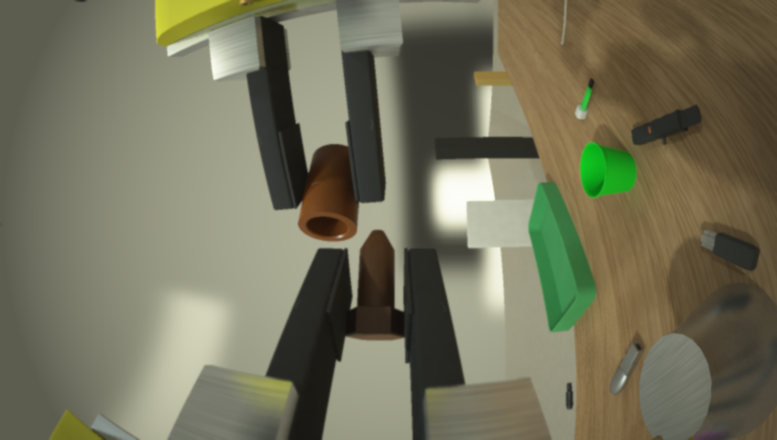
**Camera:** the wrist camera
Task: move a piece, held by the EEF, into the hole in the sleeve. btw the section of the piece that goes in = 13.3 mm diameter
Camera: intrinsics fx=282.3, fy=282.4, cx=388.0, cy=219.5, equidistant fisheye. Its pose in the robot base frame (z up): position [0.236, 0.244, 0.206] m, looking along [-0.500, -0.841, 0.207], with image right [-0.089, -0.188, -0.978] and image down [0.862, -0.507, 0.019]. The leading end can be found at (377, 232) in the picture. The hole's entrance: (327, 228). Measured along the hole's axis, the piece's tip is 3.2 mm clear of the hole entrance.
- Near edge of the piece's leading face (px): (378, 229)
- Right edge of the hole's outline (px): (348, 229)
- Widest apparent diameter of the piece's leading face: 14 px
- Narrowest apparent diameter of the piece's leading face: 6 px
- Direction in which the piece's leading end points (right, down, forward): [0.01, -0.86, 0.51]
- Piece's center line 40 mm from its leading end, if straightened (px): (375, 336)
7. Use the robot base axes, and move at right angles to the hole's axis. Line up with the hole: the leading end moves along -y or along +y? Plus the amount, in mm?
+y, 2 mm
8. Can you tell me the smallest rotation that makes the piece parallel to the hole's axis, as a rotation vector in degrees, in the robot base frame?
[0, 0, 0]
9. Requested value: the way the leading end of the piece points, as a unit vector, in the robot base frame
[-1.00, 0.00, 0.08]
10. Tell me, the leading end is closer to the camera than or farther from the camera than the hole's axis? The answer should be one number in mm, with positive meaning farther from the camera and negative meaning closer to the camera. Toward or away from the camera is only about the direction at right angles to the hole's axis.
-6
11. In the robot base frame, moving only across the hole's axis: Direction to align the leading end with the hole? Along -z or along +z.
+z
